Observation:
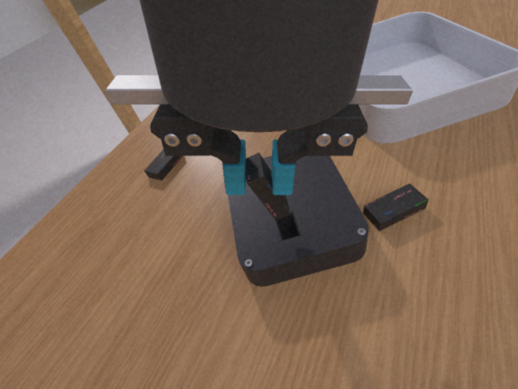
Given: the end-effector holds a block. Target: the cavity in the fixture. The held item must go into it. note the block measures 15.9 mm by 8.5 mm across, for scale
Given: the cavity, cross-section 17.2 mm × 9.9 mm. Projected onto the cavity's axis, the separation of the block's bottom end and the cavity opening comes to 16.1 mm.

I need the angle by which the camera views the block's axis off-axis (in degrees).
40°

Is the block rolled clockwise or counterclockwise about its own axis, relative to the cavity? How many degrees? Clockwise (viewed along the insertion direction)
clockwise, 4°

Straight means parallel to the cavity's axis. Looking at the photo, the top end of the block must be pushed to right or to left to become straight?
right

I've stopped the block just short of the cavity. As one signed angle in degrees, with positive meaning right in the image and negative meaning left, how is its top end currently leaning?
-14°

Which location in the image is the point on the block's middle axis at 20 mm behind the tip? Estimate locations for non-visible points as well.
[265, 184]

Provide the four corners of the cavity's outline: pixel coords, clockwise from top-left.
[275, 215], [291, 211], [299, 234], [282, 239]

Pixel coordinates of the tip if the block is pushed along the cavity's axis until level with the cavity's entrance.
[284, 223]

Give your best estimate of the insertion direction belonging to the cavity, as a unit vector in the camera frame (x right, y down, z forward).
[0.20, 0.65, 0.73]

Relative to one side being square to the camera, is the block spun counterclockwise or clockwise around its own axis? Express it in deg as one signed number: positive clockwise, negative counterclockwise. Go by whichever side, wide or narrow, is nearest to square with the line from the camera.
17

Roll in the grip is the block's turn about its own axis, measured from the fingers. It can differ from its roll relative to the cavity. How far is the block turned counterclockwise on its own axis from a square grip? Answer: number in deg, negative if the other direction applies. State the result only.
8

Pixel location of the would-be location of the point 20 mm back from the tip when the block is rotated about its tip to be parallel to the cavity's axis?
[274, 180]

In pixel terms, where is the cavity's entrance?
[287, 225]

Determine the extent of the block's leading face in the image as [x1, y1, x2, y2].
[271, 192, 291, 220]

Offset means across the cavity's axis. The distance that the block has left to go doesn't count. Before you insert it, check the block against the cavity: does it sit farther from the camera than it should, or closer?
Farther

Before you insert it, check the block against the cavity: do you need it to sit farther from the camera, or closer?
Closer

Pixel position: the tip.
[280, 206]
